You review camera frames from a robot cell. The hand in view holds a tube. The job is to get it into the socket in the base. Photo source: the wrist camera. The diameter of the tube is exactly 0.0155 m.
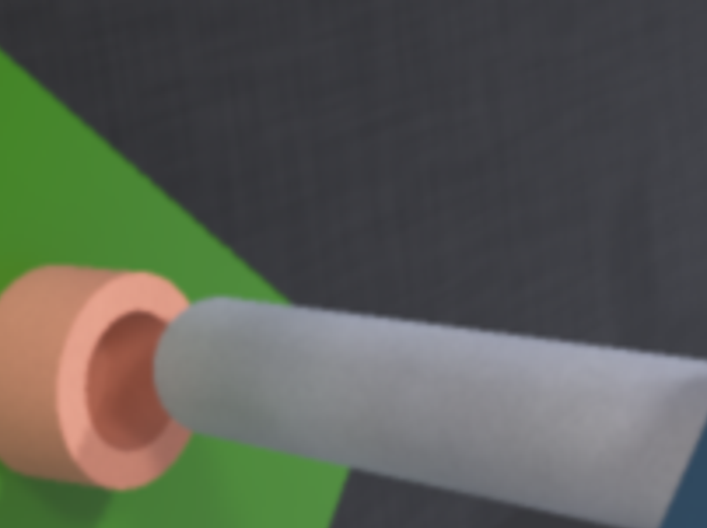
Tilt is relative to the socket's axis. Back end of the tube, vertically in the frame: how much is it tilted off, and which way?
2°, down
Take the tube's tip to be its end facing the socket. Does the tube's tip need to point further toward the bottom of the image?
Yes
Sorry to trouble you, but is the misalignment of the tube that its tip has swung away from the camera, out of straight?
Yes
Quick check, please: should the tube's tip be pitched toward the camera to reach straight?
Yes
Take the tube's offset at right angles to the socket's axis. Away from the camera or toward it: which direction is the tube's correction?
Toward the camera.
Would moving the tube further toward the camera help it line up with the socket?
Yes
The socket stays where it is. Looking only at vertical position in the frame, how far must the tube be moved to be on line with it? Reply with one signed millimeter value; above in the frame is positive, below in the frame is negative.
-3 mm
